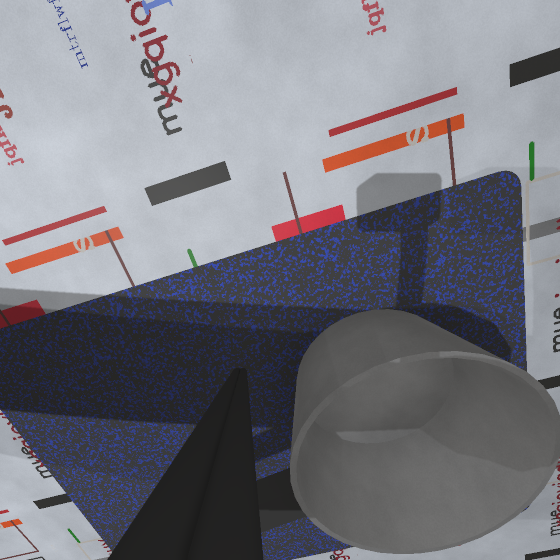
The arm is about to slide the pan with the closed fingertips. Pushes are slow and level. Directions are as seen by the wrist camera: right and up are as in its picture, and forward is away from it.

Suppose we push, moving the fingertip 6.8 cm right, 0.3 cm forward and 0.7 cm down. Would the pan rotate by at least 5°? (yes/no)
yes

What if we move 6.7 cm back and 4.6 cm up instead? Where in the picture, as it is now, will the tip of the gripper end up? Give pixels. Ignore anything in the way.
(203, 299)
